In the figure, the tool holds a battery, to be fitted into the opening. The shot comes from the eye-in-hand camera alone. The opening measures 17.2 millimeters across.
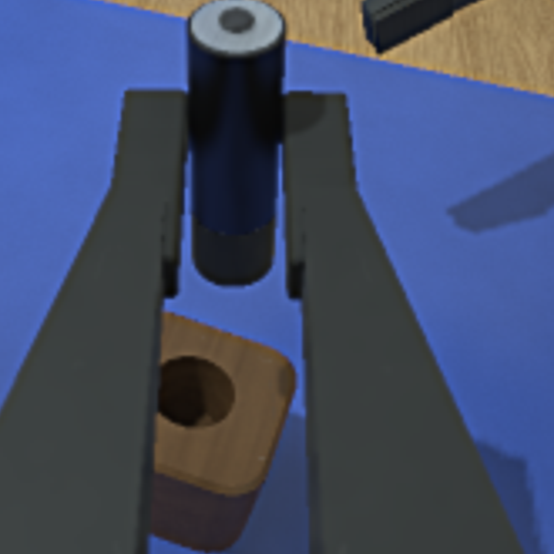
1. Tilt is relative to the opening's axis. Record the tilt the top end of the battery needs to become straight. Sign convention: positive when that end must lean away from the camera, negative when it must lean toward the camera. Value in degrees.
2°
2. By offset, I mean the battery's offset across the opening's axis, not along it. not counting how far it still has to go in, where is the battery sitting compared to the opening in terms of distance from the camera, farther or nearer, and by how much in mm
farther, 5.2 mm
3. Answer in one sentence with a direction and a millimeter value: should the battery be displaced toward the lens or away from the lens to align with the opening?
It should be displaced 5.2 mm toward the lens.
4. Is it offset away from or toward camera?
Away
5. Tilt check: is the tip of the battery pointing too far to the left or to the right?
right
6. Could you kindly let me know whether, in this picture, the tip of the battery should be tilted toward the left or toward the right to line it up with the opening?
The tip should be tilted toward the left.
